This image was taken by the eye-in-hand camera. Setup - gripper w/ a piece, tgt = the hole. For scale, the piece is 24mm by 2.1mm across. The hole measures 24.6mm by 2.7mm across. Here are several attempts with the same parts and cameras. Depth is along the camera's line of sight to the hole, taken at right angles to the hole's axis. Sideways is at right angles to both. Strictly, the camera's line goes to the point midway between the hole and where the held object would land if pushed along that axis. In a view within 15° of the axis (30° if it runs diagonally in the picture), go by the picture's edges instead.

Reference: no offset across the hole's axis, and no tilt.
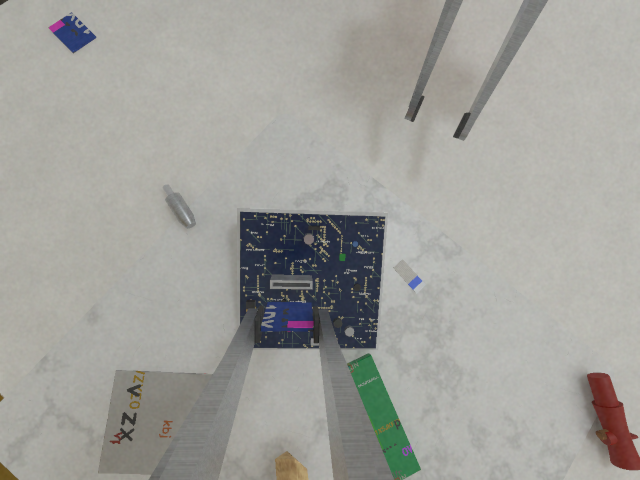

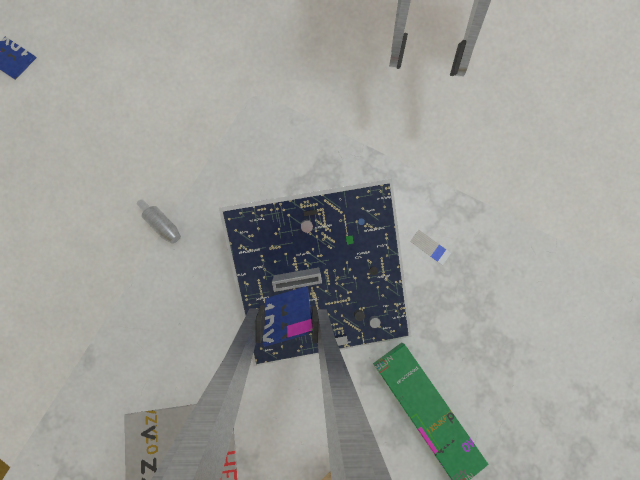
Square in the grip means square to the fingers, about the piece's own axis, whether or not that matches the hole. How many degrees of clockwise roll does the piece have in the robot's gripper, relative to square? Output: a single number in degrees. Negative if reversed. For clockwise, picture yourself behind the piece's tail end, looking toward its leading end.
-19

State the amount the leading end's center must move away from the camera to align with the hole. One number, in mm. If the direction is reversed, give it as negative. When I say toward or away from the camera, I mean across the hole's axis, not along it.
-4.2

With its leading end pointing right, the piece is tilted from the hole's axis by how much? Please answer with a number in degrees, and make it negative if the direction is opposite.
-5

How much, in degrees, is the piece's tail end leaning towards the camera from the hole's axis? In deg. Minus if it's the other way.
-21

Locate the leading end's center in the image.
(286, 293)

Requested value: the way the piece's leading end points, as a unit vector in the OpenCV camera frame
[-0.11, -0.50, 0.86]

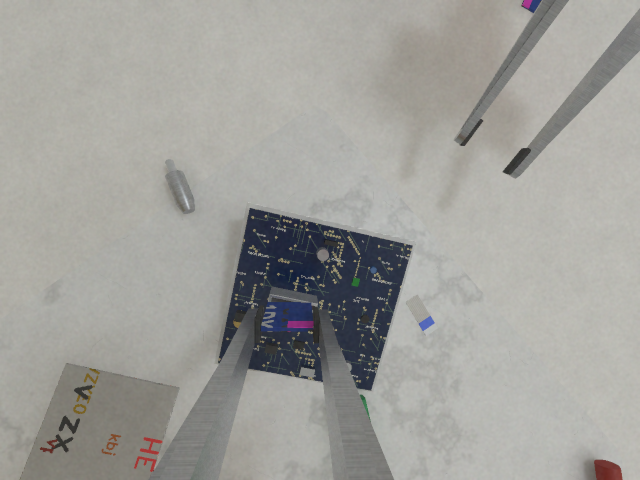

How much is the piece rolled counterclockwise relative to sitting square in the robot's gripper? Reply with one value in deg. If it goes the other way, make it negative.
0

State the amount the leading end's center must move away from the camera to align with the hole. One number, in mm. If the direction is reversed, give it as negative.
1.2

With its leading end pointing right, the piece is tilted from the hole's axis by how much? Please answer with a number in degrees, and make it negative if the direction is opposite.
0

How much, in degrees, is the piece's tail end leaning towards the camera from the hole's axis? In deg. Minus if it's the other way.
0

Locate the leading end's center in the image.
(289, 303)

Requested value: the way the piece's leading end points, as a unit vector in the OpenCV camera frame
[-0.06, -0.16, 0.98]

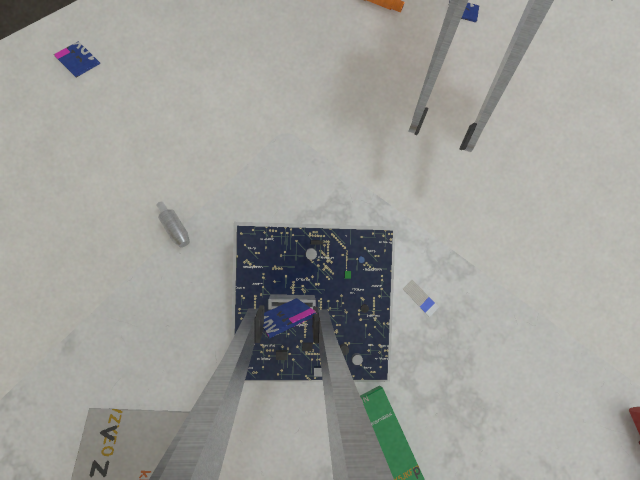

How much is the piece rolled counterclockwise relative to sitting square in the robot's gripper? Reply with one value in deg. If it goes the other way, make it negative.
22

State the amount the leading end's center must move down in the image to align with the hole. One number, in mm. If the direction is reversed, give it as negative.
1.3

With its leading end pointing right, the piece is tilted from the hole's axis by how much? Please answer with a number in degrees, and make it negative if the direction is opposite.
-17

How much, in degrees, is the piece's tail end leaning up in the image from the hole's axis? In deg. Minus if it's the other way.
0

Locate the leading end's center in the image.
(277, 308)

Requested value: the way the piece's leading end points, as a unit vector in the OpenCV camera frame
[-0.35, -0.02, 0.94]

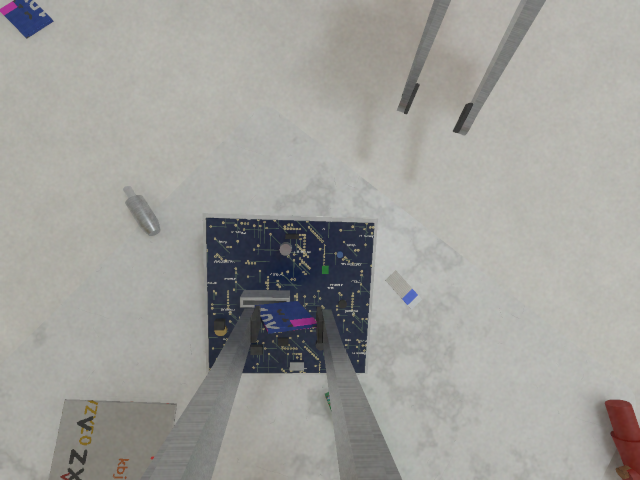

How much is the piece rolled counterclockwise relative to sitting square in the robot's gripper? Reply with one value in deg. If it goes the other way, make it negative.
0

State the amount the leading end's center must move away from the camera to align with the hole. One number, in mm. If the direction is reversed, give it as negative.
3.1

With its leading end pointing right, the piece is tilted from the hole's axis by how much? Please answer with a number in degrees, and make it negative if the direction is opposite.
-17

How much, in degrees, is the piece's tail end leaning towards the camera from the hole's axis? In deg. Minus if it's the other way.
5

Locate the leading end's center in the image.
(276, 304)

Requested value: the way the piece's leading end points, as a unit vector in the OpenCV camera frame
[-0.37, -0.15, 0.92]

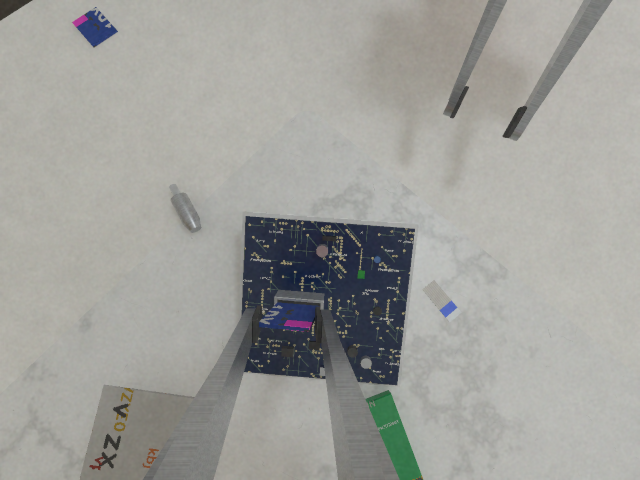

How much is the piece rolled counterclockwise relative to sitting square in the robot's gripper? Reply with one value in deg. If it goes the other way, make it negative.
0

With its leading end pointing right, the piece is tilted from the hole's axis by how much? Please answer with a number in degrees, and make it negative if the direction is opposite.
6

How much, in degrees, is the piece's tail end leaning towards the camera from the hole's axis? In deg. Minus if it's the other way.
0

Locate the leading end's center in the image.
(298, 305)

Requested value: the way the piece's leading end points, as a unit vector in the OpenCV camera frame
[0.14, -0.10, 0.99]

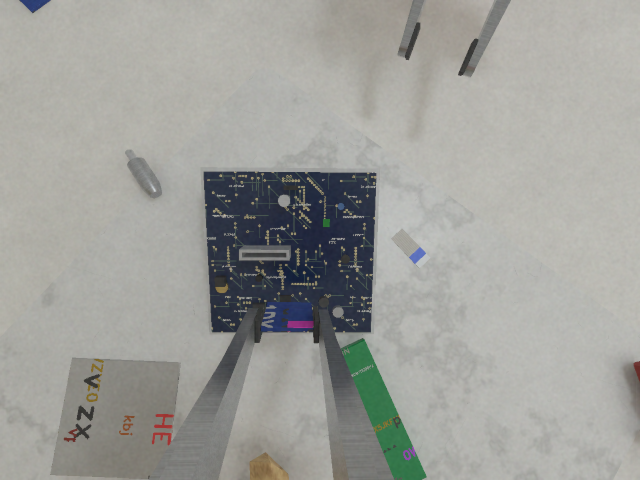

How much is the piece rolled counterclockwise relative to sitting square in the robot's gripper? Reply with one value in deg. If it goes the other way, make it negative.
0

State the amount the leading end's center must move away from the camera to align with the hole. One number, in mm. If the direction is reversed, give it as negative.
-18.7

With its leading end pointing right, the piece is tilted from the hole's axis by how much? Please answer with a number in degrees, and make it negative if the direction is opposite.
-3

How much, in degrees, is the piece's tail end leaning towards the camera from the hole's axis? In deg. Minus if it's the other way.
1

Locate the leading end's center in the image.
(289, 303)

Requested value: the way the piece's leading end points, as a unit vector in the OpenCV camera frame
[-0.06, -0.16, 0.98]

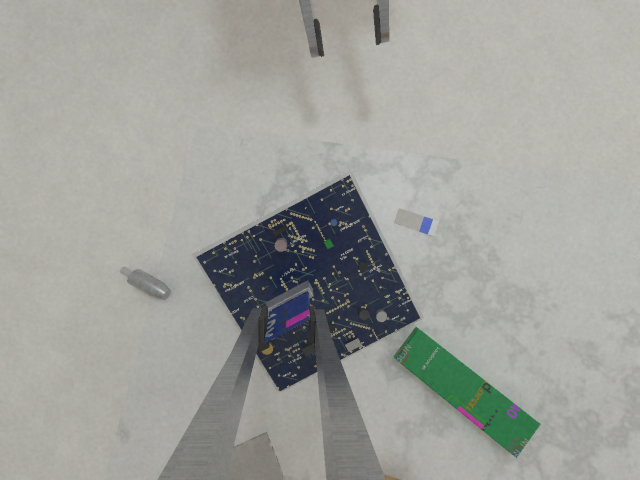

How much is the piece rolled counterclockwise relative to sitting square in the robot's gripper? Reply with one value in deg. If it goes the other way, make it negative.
30

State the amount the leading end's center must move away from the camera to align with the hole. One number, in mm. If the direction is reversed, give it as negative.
0.0

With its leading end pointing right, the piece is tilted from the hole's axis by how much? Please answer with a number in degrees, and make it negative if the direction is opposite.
0

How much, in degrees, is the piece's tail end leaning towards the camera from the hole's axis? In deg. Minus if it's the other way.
0

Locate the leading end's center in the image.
(289, 303)

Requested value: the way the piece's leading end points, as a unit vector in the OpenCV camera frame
[-0.06, -0.16, 0.98]
